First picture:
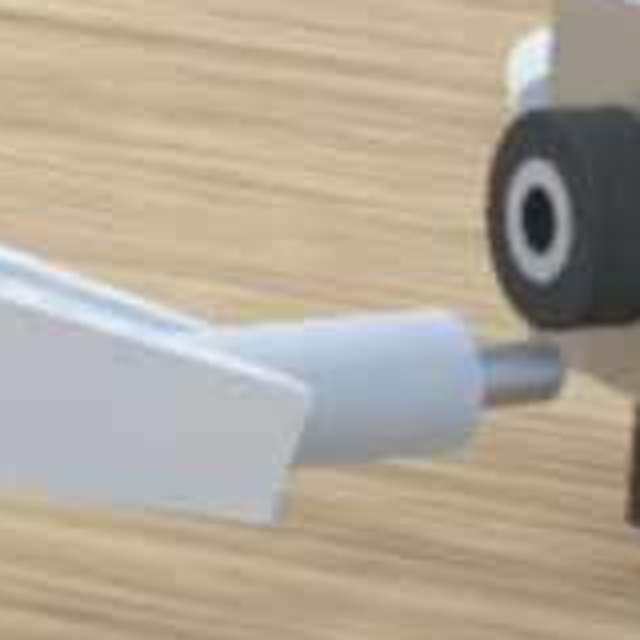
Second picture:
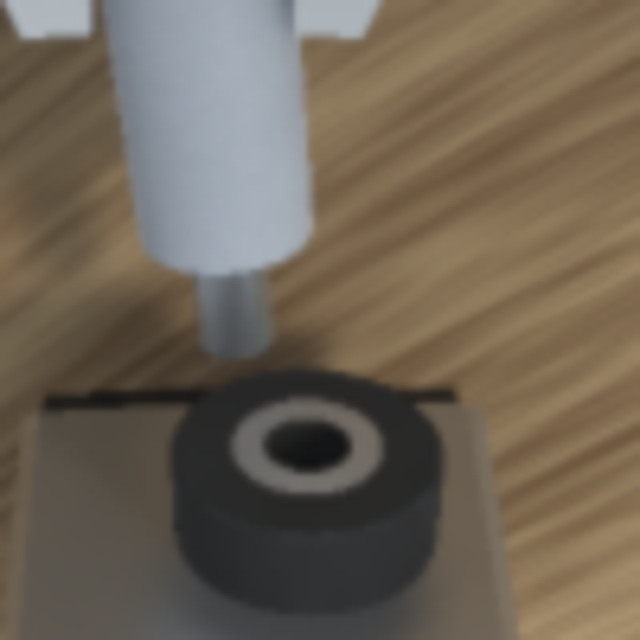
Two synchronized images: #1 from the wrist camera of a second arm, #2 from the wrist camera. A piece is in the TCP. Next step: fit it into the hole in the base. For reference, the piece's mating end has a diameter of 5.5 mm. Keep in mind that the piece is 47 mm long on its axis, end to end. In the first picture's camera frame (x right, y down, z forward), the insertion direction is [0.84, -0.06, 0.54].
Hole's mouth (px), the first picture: (538,220)
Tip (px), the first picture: (553,369)
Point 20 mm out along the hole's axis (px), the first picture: (330,233)
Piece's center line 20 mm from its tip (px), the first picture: (351,390)
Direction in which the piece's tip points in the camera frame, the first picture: [0.81, -0.07, 0.58]
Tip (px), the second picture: (237,345)
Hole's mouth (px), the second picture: (307,445)
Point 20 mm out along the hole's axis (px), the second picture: (309,213)
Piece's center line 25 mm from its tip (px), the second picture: (206,61)
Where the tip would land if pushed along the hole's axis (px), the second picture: (238,347)
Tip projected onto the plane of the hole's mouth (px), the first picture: (555,369)
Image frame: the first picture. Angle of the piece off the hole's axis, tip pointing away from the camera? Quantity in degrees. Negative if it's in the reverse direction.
3.1
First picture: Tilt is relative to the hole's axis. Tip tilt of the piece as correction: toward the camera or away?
As correction, the tip should be tilted 3.1° toward the camera.
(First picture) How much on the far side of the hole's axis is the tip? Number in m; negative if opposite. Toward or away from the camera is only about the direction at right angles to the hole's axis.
-0.0010
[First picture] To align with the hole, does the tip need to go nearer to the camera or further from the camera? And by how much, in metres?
Further, 0.0010 m
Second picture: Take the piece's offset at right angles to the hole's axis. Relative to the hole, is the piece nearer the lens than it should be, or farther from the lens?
Farther
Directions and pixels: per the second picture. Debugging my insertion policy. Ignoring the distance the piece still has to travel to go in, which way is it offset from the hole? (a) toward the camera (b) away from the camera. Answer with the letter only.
b
